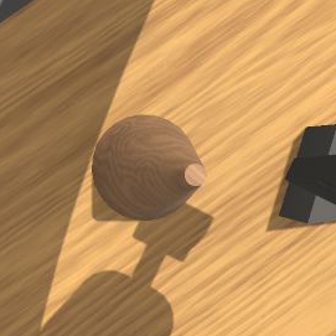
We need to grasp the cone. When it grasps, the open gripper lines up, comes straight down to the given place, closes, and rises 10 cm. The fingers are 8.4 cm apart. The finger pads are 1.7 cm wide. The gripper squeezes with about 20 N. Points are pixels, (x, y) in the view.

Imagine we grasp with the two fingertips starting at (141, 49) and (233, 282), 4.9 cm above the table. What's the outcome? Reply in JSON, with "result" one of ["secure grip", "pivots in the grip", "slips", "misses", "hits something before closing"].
{"result": "secure grip"}
